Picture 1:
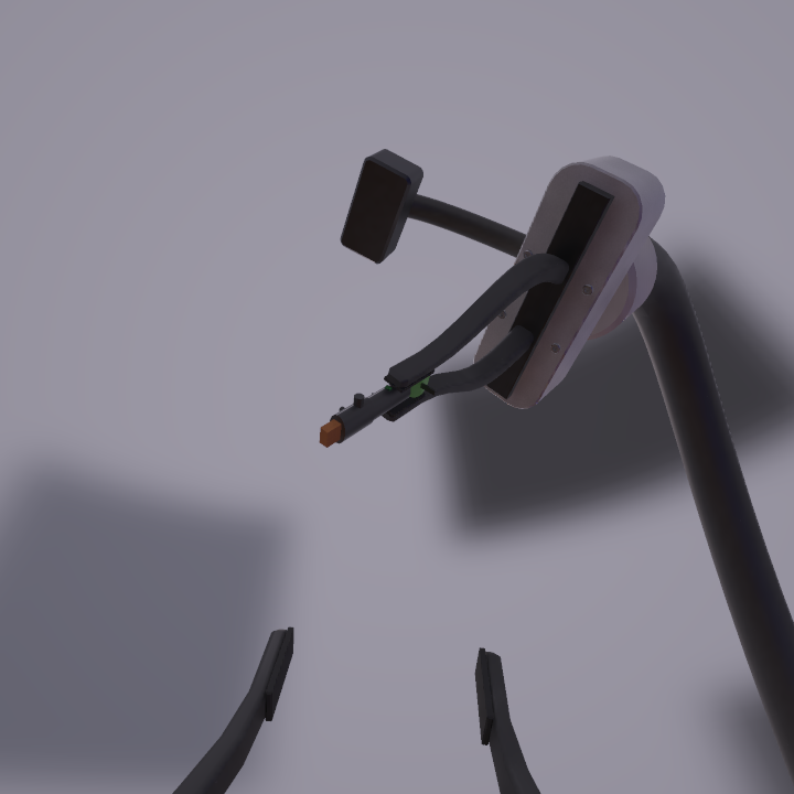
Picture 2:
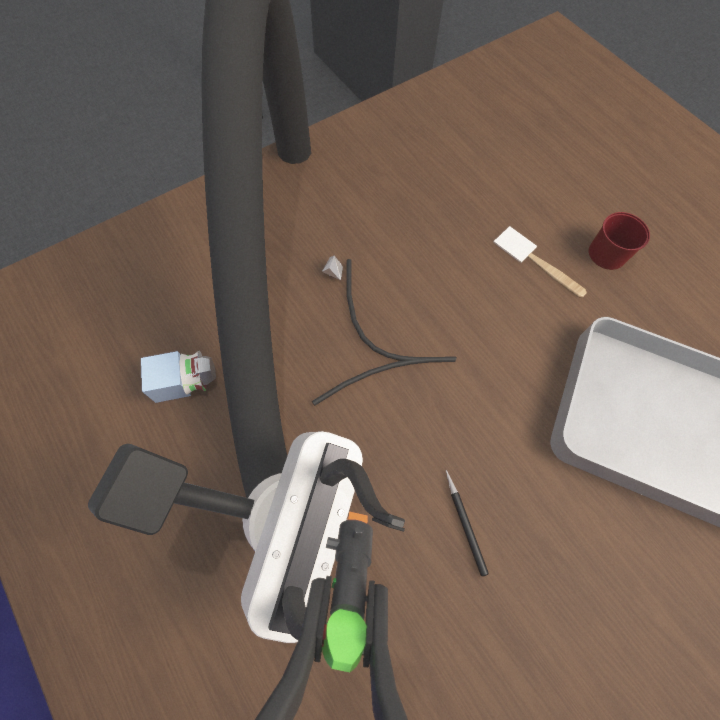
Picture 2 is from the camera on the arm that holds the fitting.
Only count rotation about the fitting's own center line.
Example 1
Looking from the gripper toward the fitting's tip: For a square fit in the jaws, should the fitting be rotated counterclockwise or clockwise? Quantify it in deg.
Counterclockwise, 8 deg
